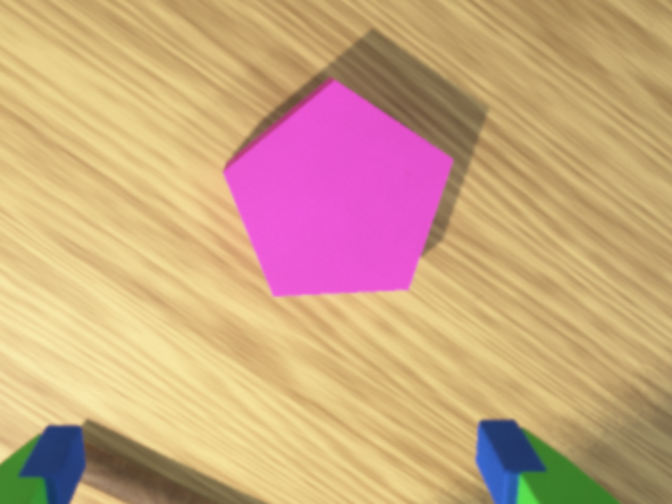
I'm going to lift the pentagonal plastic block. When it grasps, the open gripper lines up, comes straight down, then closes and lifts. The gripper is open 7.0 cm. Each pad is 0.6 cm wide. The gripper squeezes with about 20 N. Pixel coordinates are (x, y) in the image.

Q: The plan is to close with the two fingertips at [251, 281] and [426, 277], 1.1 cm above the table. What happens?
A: It's held firmly, and lifts cleanly.
